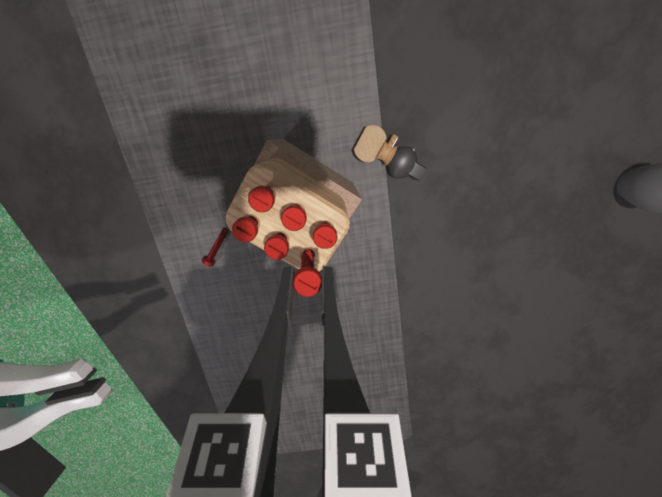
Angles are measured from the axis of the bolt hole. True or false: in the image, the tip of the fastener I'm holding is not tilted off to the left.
False
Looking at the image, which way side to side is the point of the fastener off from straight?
Left
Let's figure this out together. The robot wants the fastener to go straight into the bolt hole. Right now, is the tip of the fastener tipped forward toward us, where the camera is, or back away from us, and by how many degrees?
Back away from us, 4 degrees.
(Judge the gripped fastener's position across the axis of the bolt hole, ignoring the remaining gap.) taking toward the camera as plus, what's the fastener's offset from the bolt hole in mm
+2 mm
